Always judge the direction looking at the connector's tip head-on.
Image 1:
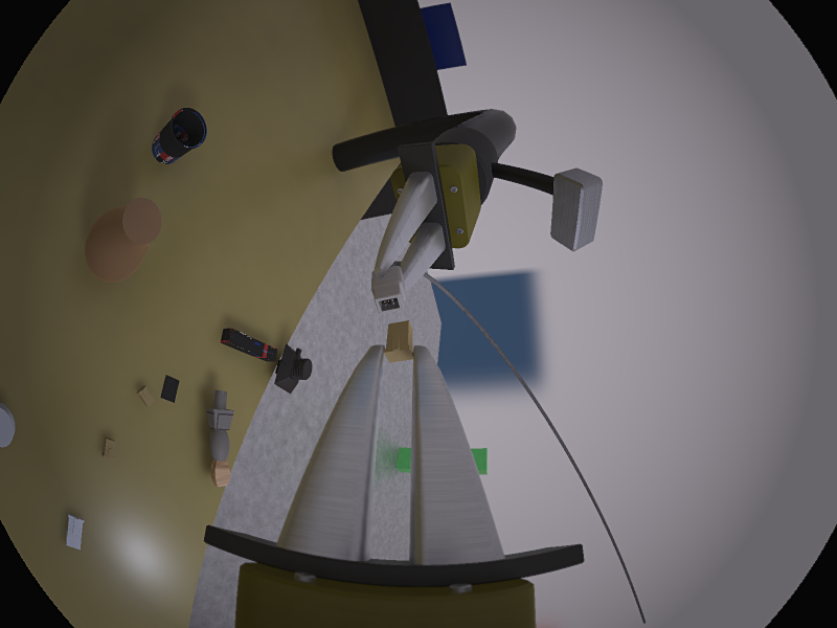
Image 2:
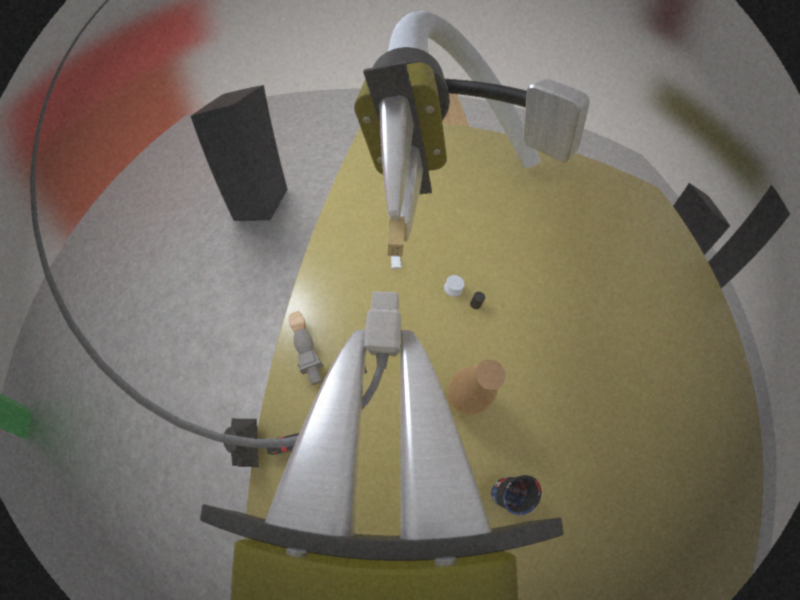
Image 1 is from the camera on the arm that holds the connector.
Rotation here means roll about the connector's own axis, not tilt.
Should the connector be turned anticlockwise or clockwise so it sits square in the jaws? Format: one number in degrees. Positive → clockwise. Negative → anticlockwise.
-16
